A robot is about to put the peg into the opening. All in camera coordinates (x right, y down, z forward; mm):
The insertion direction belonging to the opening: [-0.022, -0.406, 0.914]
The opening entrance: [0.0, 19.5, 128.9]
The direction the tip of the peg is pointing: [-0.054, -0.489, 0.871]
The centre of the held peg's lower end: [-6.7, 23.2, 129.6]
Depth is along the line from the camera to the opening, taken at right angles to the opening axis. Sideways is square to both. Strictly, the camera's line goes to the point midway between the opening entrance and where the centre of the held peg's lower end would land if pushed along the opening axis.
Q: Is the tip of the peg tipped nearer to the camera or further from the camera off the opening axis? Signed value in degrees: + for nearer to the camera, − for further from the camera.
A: 5

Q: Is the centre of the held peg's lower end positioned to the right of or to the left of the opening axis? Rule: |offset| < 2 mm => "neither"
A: left

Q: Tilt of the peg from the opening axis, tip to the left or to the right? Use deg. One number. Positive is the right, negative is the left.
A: -2

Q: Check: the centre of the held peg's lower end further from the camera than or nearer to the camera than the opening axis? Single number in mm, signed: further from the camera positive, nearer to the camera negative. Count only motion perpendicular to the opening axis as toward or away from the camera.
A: 3.8
